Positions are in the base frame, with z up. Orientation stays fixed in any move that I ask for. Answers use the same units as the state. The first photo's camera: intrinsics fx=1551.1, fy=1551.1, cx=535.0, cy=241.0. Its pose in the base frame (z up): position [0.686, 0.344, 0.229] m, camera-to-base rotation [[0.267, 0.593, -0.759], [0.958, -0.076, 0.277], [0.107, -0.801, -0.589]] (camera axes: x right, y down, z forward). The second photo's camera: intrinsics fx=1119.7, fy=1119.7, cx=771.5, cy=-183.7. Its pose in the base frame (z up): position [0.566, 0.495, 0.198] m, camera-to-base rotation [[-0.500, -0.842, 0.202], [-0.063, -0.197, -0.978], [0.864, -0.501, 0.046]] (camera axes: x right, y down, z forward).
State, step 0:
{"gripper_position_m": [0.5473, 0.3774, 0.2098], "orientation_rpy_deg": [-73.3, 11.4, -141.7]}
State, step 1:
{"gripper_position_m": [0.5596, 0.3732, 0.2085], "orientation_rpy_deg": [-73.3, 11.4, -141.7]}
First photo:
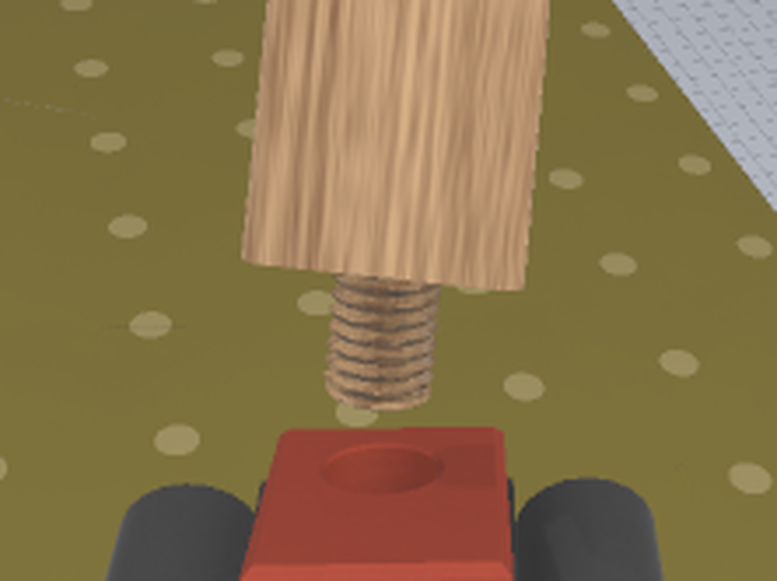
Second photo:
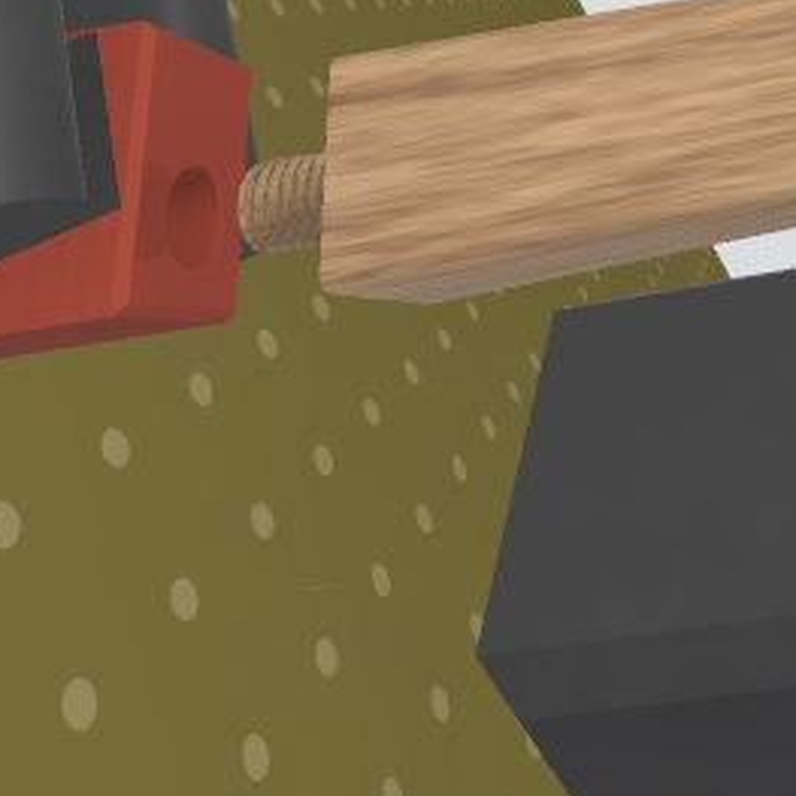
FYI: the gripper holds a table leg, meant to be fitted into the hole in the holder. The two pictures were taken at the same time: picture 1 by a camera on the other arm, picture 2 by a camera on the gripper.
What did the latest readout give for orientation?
[-73.3, 11.4, -141.7]
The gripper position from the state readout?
[0.5596, 0.3732, 0.2085]
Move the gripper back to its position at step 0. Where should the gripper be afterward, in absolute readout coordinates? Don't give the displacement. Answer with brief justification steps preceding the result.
Now at [0.5596, 0.3732, 0.2085]
Move by [-0.0123, 0.0042, 0.0013]
x: 0.5596 - 0.0123 = 0.5473
y: 0.3732 + 0.0042 = 0.3774
z: 0.2085 + 0.0013 = 0.2098
Answer: [0.5473, 0.3774, 0.2098]
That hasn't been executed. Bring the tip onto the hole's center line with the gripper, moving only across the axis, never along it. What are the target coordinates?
[0.5598, 0.3734, 0.2086]
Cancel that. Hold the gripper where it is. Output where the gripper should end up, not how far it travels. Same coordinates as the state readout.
[0.5596, 0.3732, 0.2085]
